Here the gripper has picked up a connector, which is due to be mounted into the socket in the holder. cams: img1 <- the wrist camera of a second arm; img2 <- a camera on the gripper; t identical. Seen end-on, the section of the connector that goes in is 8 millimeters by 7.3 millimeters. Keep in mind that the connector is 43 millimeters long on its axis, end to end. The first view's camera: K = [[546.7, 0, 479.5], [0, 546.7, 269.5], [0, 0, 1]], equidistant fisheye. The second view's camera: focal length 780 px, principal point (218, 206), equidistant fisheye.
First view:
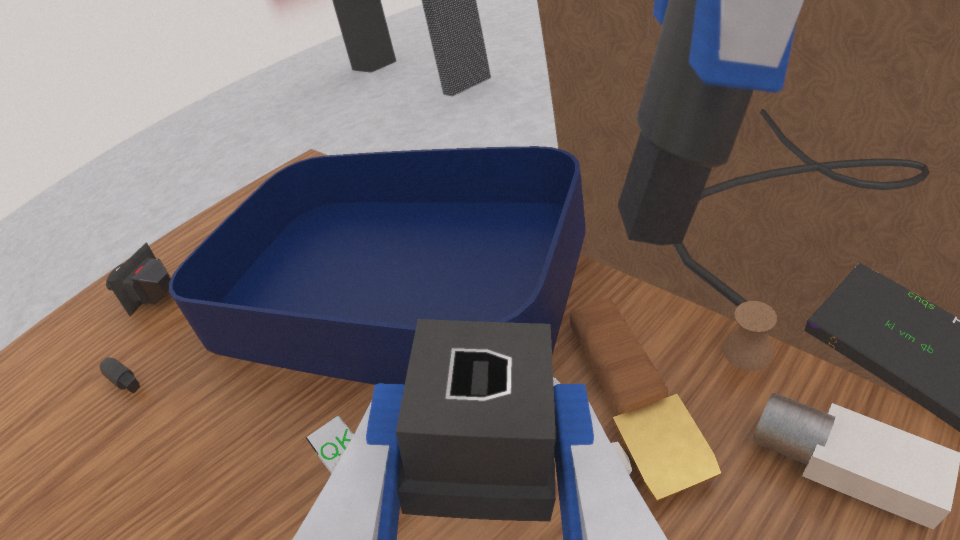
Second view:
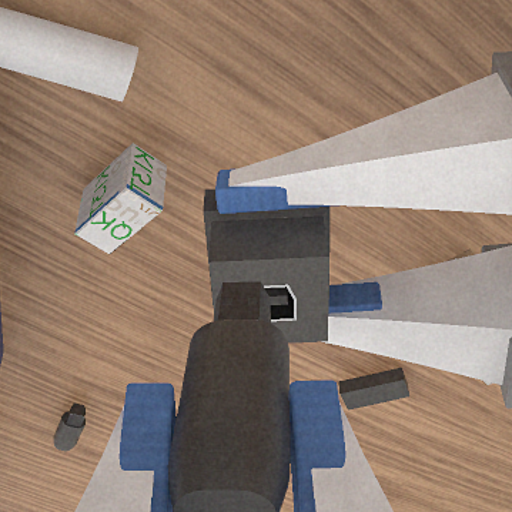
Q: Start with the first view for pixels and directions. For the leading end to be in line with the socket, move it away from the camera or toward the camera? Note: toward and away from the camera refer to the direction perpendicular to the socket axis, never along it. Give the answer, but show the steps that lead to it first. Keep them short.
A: The first view: leading end at (649, 227), socket at (479, 374)
The second view: leading end at (243, 302), socket at (271, 303)
Let g be the gap along the axis, d the offset away from the first view's camera, and s the offset to the right in the first view
s ≈ 20.2 mm
In the first view it looks 17.5 mm out along the axis: 0.65 g + 0.75 d - 0.15 s = 17.5
In the second view it looks -4.1 mm across the axis (right is positive): -0.99 d + 0.14 s = -4.1
Solving: g = 23.5 mm, d = 7.0 mm
So: Toward
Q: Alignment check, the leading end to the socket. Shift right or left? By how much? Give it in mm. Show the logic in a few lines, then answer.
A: Leading end at (649, 227), socket at (479, 374)
Gap along the axis ≈ 23.6 mm
Pushed straight in, it lands at (619, 356)
Its miss has a component of 136.4 px right
Scale that way ≈ 6.76 px/mm
Offset = 136.4 / 6.76 = 20.2 mm
So: Left, 20.2 mm
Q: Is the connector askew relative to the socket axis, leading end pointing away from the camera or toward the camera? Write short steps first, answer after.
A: Leading end at (649, 227)
10 mm back along its center line: (674, 156)
If it were straight, that would be at (663, 156)
The difference has a component of 2.2 px away from the camera
At about 3.89 px/mm, that's 2.2 / 3.89 = 0.6 mm
Its rear end leans asin(0.6 / 10) = 3° that way, so its leading end points toward the camera
So: Toward
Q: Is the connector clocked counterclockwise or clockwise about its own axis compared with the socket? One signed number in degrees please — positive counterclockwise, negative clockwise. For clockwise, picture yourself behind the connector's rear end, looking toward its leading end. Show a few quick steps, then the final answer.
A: Across its leading end, its midline runs from (622, 222) to (675, 232)
Matched to the socket, that would run from (622, 222) to (675, 232)
So it's rolled about 0°
So: 0
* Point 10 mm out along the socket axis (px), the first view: (479, 324)
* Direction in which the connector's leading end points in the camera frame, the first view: [-0.15, 0.79, 0.60]
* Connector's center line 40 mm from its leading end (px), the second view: (226, 496)
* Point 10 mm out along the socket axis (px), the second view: (272, 339)
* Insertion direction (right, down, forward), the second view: [0.03, -0.55, 0.83]
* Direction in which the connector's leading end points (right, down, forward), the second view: [0.07, -0.42, 0.90]
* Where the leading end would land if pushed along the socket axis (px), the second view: (243, 213)
